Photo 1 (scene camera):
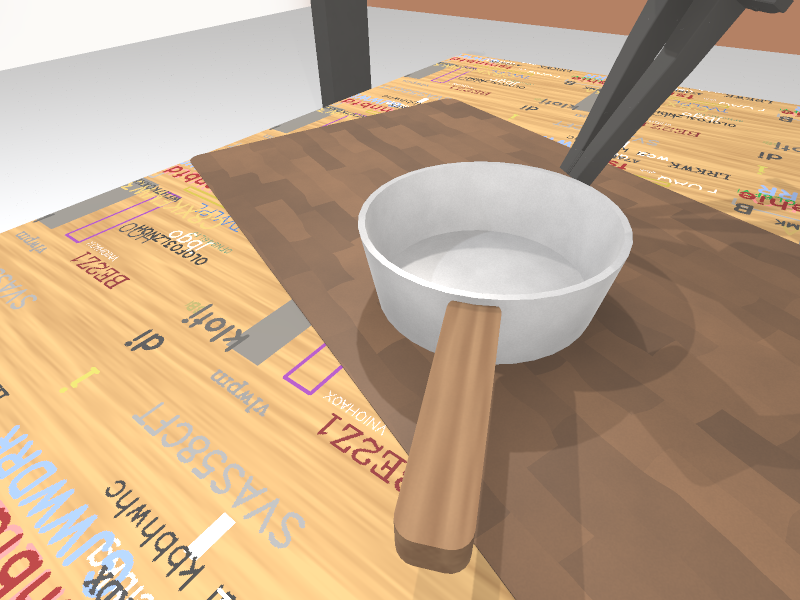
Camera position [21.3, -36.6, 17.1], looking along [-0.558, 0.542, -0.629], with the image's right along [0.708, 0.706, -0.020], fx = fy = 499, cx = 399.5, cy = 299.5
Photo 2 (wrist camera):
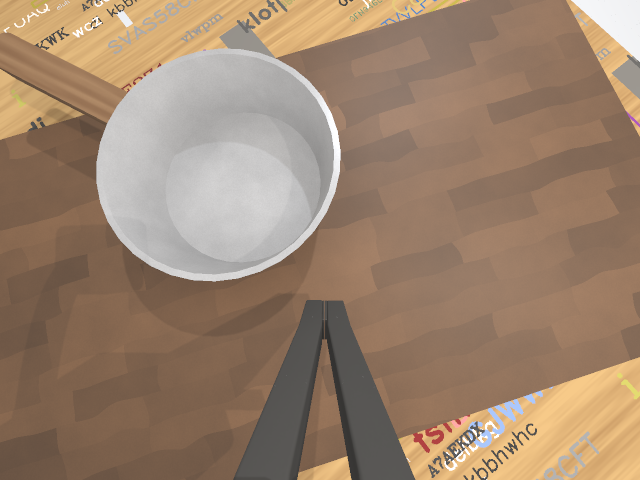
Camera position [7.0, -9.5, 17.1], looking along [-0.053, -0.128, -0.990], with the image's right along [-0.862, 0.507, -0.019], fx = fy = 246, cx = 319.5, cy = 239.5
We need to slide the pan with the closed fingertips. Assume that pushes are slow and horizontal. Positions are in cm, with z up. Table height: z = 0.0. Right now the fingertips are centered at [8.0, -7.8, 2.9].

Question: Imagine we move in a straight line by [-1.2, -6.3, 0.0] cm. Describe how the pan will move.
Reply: It slides, and turns counterclockwise by about 10° (seen from above).
